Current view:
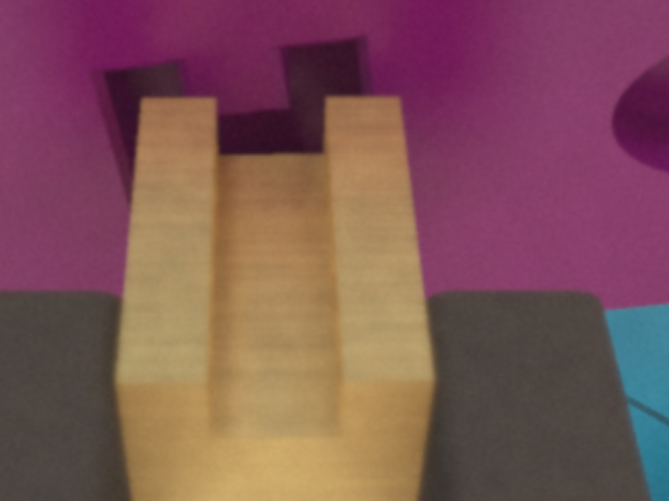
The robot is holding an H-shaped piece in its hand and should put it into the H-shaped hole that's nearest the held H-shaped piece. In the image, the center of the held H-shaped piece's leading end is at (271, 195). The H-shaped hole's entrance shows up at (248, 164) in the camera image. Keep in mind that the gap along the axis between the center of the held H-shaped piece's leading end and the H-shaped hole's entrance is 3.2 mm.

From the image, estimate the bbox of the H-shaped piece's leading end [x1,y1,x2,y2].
[144, 97, 398, 280]
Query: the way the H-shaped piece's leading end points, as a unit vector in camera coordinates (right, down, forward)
[-0.01, -0.75, 0.66]
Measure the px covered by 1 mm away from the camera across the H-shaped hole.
8.6
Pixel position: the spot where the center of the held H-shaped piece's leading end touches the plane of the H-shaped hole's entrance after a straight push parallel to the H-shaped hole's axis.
(271, 173)
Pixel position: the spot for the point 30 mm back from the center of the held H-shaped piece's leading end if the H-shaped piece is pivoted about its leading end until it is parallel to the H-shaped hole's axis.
(270, 445)
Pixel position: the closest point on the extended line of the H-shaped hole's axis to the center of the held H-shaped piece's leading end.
(248, 186)
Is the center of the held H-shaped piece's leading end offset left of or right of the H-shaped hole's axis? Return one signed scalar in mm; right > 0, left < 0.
+2
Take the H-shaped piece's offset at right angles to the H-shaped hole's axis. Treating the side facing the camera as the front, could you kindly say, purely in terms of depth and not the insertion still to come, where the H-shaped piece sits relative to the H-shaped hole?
Behind it
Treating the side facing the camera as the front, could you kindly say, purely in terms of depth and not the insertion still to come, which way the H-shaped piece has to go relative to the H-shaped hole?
Toward the front
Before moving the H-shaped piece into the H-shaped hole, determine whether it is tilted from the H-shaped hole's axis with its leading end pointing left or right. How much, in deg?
Left, 1°
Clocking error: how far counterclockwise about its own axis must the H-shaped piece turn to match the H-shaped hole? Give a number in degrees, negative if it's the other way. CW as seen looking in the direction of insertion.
+8
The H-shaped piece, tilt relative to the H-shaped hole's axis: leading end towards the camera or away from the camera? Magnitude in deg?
Towards, 2°
